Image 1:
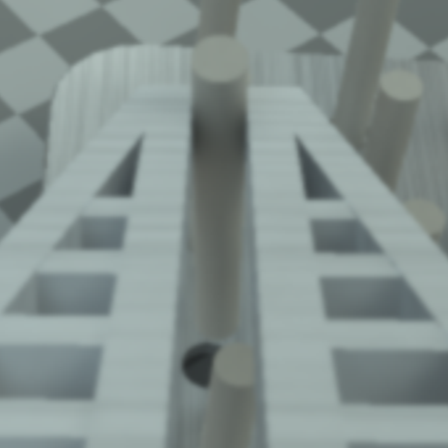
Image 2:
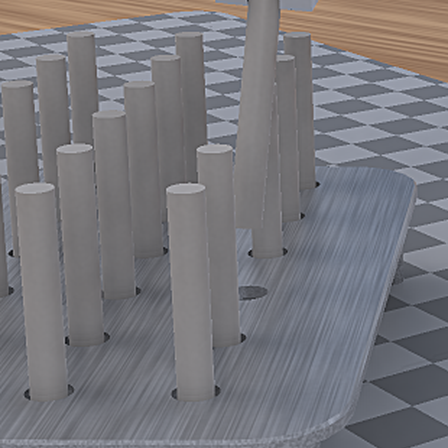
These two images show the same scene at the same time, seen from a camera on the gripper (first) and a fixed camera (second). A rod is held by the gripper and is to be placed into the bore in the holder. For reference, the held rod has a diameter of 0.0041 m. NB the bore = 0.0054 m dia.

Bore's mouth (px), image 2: (246, 292)
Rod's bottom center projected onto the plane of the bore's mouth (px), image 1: (209, 373)
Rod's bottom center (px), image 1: (217, 320)
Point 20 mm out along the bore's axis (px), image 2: (240, 142)
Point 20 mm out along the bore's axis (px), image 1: (229, 234)
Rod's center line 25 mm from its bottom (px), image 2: (262, 32)
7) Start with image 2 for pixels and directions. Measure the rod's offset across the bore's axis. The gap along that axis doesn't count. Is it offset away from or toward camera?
Away
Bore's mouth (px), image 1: (209, 365)
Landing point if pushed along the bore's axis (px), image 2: (248, 290)
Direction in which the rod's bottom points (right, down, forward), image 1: [0.03, 0.56, 0.83]
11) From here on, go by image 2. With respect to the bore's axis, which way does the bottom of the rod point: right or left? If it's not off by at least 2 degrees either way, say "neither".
Left
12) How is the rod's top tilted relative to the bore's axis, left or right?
Right
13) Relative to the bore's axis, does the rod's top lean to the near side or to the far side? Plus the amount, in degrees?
Far side, 9 degrees
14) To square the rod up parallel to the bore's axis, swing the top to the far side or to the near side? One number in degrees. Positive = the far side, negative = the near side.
-9
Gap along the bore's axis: 9 mm
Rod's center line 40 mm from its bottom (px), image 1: (219, 66)
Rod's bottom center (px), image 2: (245, 226)
